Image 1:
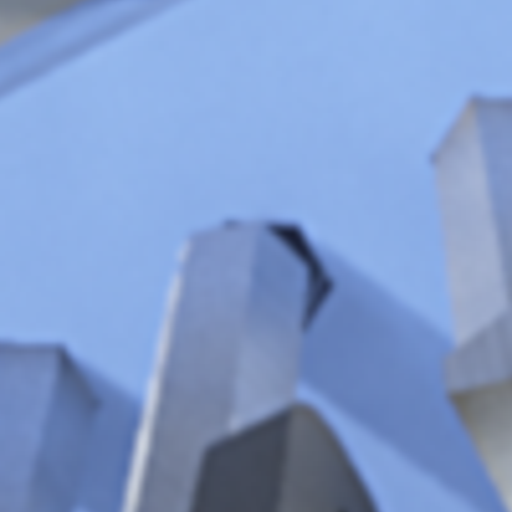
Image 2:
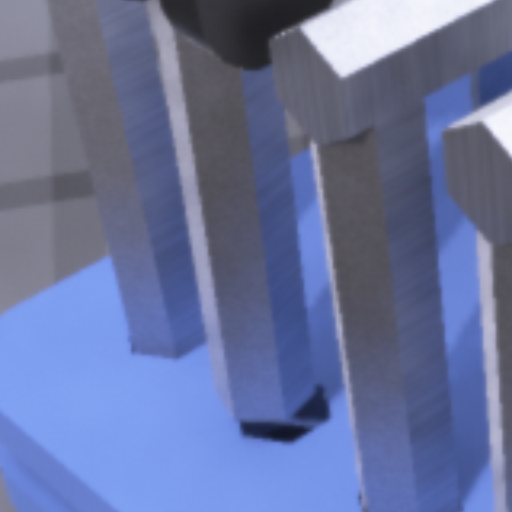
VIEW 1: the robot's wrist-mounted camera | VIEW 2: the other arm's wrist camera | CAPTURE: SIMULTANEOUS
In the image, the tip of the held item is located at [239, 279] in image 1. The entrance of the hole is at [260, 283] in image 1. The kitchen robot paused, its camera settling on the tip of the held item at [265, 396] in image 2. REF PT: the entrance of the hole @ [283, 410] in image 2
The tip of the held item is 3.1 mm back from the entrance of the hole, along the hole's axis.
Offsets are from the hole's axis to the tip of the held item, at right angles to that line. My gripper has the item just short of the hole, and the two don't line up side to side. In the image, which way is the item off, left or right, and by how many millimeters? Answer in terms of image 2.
Left, 1.3 mm
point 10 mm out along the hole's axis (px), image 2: [267, 321]
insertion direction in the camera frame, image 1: [0.01, -0.45, 0.89]
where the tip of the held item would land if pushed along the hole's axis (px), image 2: [270, 422]
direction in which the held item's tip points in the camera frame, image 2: [0.04, 0.70, 0.71]
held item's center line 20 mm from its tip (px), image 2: [240, 206]
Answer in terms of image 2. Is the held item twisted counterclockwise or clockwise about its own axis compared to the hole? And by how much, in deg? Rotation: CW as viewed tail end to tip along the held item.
15 degrees counterclockwise
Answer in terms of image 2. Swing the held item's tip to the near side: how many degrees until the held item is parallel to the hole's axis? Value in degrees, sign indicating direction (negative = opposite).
1
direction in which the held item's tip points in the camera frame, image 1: [0.03, -0.48, 0.88]
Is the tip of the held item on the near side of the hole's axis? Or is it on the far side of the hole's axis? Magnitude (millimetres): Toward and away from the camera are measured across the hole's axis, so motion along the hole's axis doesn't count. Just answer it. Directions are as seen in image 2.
1.4 mm to the near side
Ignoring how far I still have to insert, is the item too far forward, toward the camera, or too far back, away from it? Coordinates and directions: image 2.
It's too far forward.
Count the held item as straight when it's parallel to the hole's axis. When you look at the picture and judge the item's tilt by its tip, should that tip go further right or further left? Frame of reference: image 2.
The tip should go further right.
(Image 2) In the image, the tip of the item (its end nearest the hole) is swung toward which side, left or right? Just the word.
left
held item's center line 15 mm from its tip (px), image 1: [224, 377]
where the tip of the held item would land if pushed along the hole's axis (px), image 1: [240, 262]
